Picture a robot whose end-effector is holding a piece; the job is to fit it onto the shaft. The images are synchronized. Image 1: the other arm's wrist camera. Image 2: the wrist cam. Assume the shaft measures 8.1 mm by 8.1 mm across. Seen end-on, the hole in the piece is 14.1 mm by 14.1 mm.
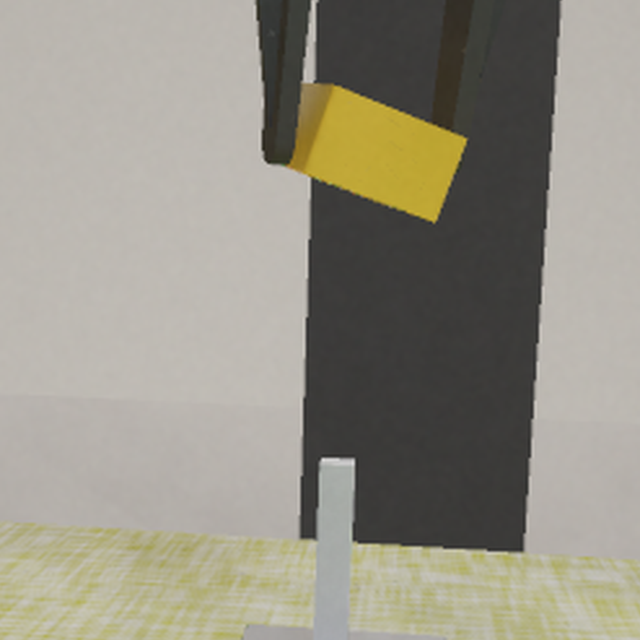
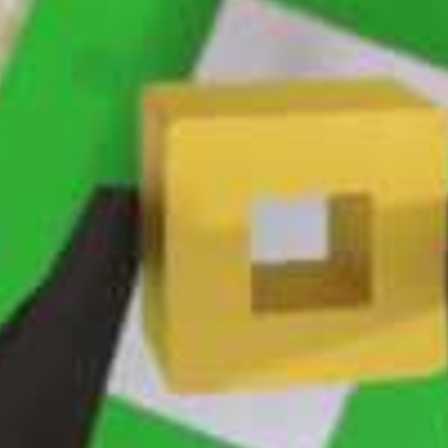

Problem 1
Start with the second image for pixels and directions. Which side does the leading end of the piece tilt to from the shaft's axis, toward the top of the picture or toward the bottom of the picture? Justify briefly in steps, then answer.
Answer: Leading end at [272, 208]
10 mm back along its center line: [292, 231]
If it were straight, that would be at [267, 221]
The difference has a component of 10.8 px toward the bottom of the picture
At about 8.2 px/mm, that's 10.8 / 8.2 = 1.3 mm
Its rear end leans asin(1.3 / 10) = 7° that way, so its leading end points toward the top of the picture
Final answer: Up
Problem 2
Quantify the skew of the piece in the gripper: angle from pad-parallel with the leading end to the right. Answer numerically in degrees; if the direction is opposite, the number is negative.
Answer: -17
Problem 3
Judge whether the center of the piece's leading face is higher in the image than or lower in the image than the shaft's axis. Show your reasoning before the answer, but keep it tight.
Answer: Leading end at [272, 208], shaft at [287, 166]
Gap along the axis ≈ 62.9 mm
Pushed straight on, it lands at [292, 152]
Its miss has a component of 13.7 px toward the top of the picture
Scale that way ≈ 5.99 px/mm
Offset = 13.7 / 5.99 = 2.3 mm
Final answer: Higher
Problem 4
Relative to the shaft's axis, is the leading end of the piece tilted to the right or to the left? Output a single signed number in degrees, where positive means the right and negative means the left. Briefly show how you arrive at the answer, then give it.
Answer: Leading end at [272, 208]
10 mm back along its center line: [292, 231]
If it were straight, that would be at [267, 221]
The difference has a component of 24.4 px to the right
At about 8.52 px/mm, that's 24.4 / 8.52 = 2.9 mm
Its rear end leans asin(2.9 / 10) = 17° that way, so its leading end points to the left
Final answer: -17
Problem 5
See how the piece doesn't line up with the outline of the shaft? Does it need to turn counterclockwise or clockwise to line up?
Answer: clockwise
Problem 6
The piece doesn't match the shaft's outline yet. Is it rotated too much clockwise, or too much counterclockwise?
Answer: It's rotated too much counterclockwise.
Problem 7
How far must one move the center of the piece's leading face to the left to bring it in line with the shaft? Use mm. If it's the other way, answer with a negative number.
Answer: +0.9
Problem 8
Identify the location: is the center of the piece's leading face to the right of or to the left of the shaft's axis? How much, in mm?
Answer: Right, 0.9 mm
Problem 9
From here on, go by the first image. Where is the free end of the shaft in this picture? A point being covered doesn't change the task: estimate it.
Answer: [337, 461]
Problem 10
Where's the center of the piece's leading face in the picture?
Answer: [348, 190]
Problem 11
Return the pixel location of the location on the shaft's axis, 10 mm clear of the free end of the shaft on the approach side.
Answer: [339, 420]
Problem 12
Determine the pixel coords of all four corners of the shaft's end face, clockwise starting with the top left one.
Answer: [321, 457], [355, 459], [354, 466], [319, 464]
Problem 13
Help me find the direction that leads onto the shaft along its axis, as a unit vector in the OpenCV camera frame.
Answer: [-0.03, 0.98, 0.17]
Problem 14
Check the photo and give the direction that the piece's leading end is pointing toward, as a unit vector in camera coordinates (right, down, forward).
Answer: [-0.34, 0.92, 0.21]
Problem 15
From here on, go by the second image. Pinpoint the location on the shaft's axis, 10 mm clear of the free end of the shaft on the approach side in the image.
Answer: [284, 173]
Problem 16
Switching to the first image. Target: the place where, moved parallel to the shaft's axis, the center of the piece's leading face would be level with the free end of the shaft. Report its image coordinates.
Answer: [338, 459]
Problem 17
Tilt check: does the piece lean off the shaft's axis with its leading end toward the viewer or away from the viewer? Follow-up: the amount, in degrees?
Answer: Away, 2 degrees
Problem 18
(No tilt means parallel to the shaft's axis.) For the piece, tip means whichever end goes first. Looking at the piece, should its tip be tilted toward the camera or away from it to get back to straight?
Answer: toward
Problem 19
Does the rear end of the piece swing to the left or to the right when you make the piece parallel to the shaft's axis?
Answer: Left
